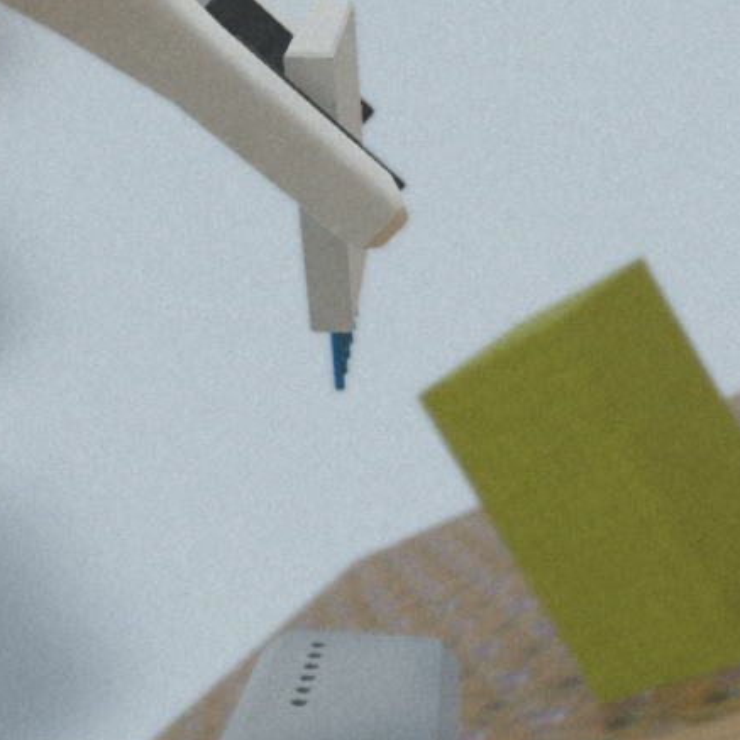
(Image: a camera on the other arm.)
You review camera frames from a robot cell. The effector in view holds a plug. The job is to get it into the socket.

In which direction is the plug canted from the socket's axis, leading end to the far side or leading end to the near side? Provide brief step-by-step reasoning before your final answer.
If it were straight, the plug would be seen about 82° from end-on
It's seen about 58° from end-on
Its back end leans 82 - 58 = 24° to the near side, so its leading end points to the far side
Answer: Far side
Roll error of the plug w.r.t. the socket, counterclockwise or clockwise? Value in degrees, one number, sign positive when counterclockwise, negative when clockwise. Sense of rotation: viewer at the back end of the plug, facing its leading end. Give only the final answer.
+1
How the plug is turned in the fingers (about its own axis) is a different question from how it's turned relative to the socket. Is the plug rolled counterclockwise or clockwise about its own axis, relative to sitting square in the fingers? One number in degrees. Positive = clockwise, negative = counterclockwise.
+12
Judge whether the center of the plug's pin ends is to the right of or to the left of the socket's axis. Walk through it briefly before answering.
Leading end at [347, 349], socket at [309, 671]
Gap along the axis ≈ 31.6 mm
Pushed straight in, it lands at [325, 674]
Its miss has a component of 16.0 px right
Scale that way ≈ 10.57 px/mm
Offset = 16.0 / 10.57 = 1.5 mm
Answer: Right
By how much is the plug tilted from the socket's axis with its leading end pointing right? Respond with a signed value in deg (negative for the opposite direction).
+7
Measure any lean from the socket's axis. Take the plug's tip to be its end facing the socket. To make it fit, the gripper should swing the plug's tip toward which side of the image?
Left
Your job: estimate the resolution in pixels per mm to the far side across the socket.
4.6
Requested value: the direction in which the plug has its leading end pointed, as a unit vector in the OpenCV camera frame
[-0.02, 0.86, 0.52]
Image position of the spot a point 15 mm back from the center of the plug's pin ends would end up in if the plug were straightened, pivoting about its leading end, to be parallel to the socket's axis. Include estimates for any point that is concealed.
[358, 186]
